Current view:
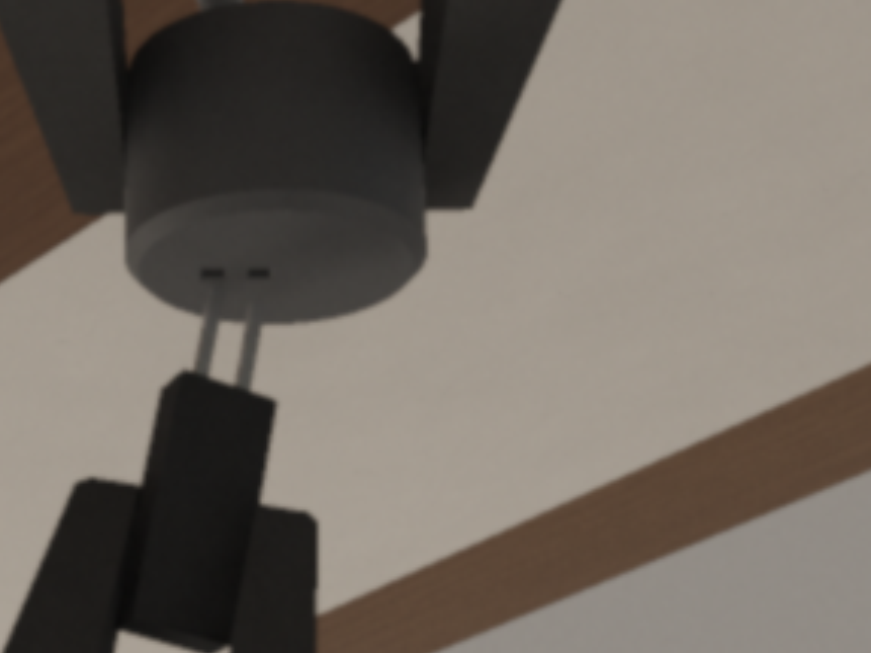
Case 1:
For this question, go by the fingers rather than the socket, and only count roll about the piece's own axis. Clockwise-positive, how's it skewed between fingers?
+23°
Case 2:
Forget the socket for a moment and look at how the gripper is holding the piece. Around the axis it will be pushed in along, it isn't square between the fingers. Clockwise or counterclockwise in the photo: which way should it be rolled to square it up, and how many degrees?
counterclockwise, 23 degrees
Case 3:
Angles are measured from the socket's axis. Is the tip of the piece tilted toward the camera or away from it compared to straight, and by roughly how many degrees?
Away from the camera, 3°
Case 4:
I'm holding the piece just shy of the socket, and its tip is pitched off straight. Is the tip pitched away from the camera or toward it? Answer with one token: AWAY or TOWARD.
AWAY
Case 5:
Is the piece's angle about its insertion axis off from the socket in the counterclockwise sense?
No.
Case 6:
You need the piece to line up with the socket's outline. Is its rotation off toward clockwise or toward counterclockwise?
It's off toward clockwise.
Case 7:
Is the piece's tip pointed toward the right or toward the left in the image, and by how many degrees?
Toward the right, 10°
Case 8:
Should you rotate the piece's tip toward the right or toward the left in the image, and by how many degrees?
Toward the left, 10°
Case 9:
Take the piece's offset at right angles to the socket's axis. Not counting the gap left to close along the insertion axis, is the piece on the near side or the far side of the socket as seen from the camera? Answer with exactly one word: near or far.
far
